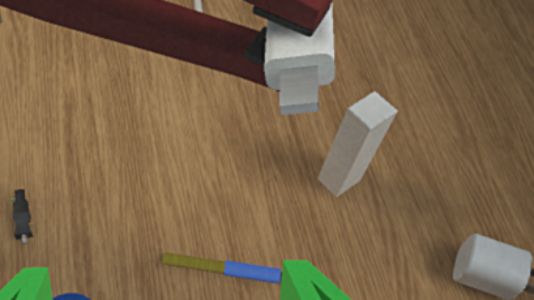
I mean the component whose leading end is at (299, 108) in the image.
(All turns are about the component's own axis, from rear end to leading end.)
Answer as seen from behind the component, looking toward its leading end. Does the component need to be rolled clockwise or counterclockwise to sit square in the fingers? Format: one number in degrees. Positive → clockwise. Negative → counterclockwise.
-17
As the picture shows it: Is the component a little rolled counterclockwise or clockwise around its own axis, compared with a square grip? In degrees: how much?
17° counterclockwise
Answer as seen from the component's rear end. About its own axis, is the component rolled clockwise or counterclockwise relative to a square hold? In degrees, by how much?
17° clockwise
